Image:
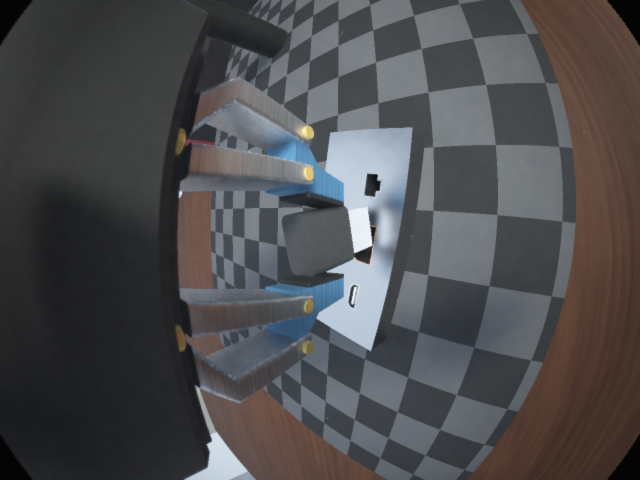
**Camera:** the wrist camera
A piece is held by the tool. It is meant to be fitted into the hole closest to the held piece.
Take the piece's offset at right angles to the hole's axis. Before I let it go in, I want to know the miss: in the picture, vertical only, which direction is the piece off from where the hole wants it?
Up
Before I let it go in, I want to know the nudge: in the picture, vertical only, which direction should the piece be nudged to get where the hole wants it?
Down
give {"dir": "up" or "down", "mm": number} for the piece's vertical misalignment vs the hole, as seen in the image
{"dir": "up", "mm": 9}
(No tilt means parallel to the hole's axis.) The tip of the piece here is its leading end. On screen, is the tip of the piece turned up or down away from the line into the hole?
up
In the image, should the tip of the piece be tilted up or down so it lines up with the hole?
down
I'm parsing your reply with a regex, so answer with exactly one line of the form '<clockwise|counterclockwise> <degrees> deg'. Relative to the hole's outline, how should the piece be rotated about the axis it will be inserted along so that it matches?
clockwise 13 deg
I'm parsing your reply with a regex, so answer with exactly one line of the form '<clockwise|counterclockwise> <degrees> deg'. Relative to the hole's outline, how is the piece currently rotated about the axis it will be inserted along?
counterclockwise 13 deg
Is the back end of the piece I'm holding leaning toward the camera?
No.
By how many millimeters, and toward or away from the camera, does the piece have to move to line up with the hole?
2 mm away from the camera.
